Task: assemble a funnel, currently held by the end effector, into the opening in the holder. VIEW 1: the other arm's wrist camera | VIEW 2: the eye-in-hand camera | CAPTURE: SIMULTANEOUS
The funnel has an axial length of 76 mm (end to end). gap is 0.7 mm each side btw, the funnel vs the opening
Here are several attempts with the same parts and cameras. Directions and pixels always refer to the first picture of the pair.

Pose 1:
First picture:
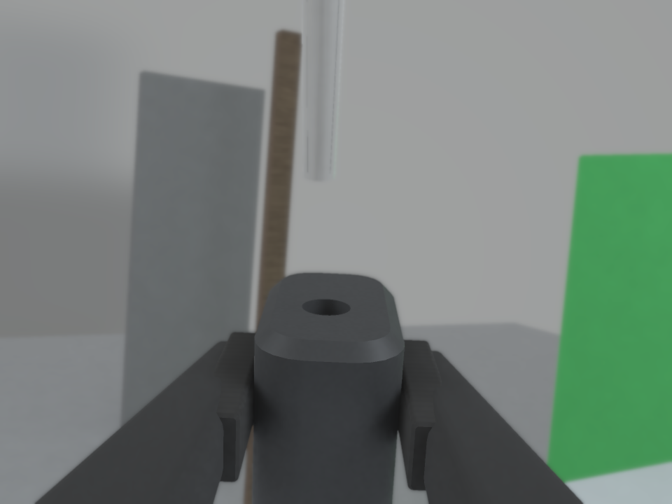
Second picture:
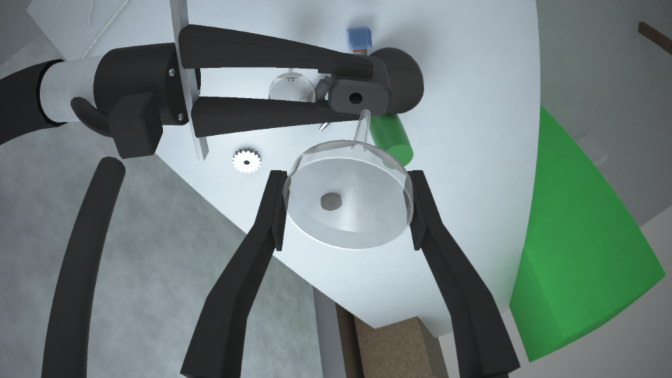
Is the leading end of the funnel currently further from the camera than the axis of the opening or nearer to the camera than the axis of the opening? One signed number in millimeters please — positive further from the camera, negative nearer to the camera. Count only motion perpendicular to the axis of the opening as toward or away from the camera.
5.4
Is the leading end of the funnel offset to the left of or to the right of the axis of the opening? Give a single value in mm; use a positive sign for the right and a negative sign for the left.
-2.2
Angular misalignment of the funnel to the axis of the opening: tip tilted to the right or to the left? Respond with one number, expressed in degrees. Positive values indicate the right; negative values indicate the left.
1

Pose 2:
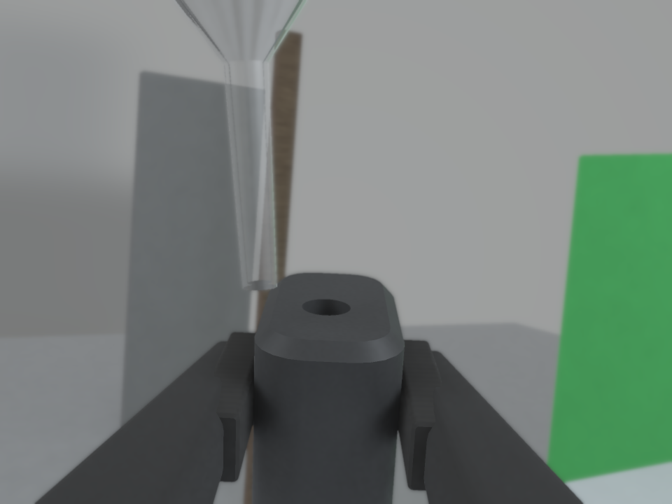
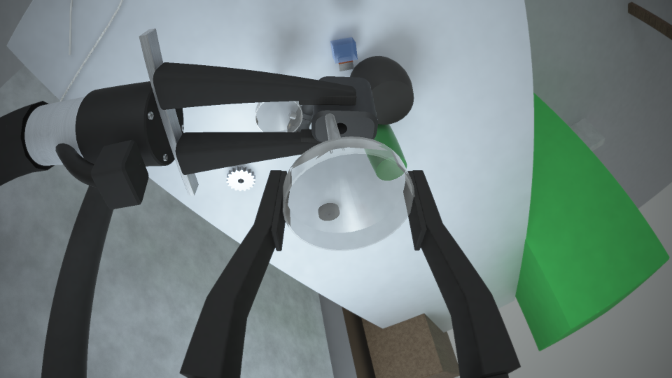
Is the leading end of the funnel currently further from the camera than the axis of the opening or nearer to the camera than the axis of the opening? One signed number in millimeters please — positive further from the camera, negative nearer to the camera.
-5.9
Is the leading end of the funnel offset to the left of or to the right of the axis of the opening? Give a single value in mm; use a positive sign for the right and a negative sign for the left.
-11.2
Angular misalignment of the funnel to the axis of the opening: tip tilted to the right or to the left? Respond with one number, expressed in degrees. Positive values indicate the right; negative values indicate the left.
5

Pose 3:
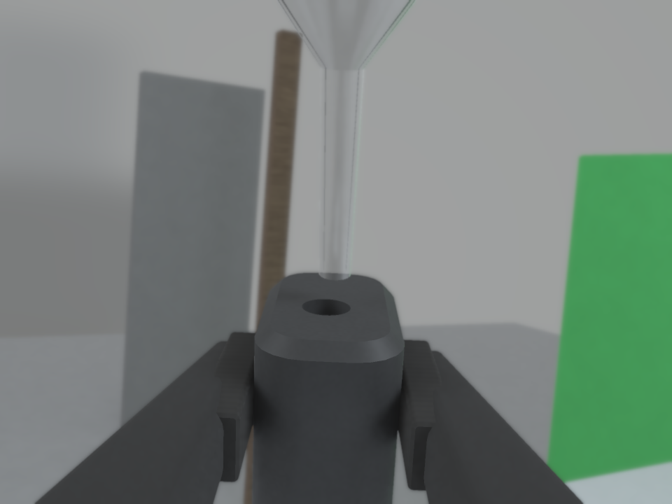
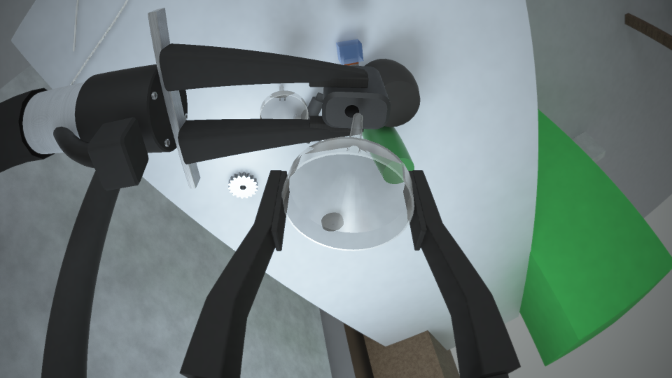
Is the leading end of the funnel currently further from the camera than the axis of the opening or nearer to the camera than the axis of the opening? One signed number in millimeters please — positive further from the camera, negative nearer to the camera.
3.4
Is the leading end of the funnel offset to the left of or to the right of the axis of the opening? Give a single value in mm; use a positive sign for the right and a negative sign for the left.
1.2
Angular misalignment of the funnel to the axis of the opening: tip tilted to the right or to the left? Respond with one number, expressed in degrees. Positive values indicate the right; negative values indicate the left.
1
